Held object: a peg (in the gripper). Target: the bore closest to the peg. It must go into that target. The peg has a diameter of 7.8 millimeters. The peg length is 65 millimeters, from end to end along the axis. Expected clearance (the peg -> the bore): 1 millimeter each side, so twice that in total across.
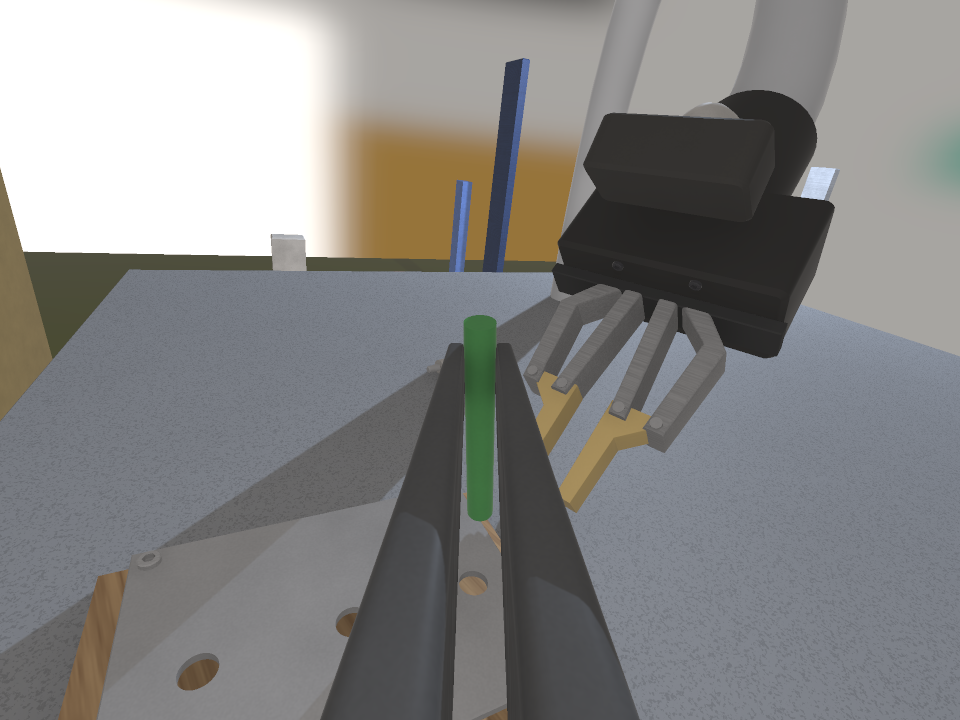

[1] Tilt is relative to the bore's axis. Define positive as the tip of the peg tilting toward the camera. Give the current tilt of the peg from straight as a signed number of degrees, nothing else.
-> -9

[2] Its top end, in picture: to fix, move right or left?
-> right

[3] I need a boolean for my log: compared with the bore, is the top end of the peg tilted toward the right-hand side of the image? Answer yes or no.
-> no

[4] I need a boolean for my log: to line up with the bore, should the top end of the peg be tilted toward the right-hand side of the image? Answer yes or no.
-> yes

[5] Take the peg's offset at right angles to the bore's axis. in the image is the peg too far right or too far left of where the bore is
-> too far left

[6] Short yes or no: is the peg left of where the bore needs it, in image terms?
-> Yes

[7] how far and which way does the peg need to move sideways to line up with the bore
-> 1.1 mm right
